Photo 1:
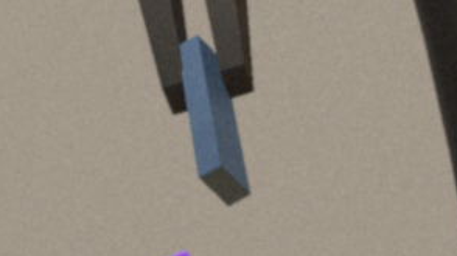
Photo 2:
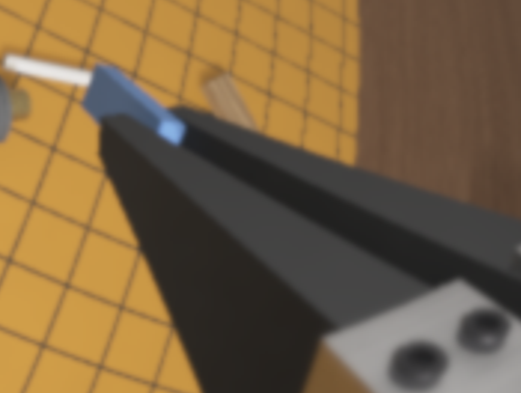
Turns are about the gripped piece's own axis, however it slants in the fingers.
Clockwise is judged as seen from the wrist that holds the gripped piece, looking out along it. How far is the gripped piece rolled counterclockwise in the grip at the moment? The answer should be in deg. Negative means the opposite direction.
-18

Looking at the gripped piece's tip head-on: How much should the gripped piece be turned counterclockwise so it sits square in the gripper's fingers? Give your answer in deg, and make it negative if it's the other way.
-18

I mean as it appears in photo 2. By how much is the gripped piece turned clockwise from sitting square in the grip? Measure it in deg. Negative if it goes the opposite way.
18

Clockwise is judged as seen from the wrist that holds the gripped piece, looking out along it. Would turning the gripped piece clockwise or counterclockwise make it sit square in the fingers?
counterclockwise
